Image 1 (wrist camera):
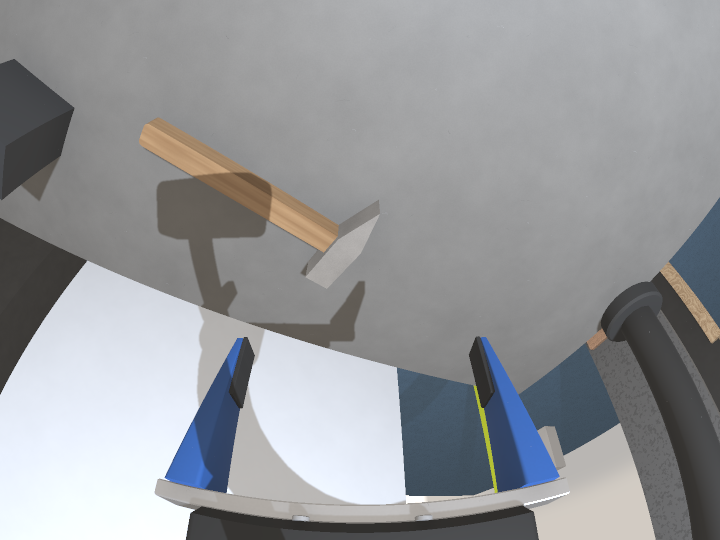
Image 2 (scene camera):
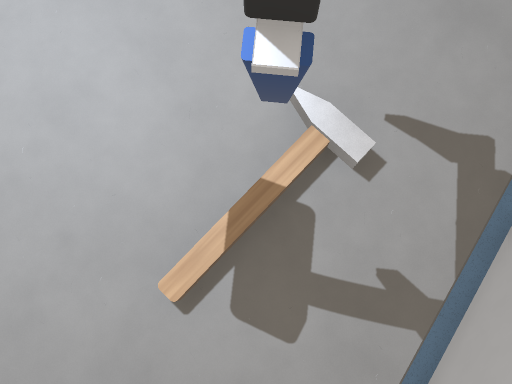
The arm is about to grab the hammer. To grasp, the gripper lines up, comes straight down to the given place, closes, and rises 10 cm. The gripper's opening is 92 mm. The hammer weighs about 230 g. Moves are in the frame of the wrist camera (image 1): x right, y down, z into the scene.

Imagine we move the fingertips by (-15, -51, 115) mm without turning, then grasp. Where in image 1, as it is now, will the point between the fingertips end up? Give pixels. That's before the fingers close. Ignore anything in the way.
(340, 244)

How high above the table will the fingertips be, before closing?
16 mm

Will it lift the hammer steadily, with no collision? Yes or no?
Yes

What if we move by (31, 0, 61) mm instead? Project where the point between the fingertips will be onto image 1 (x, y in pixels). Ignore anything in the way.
(414, 323)

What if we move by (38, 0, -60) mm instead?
(515, 397)

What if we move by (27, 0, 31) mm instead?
(415, 333)

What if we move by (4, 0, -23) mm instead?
(375, 364)
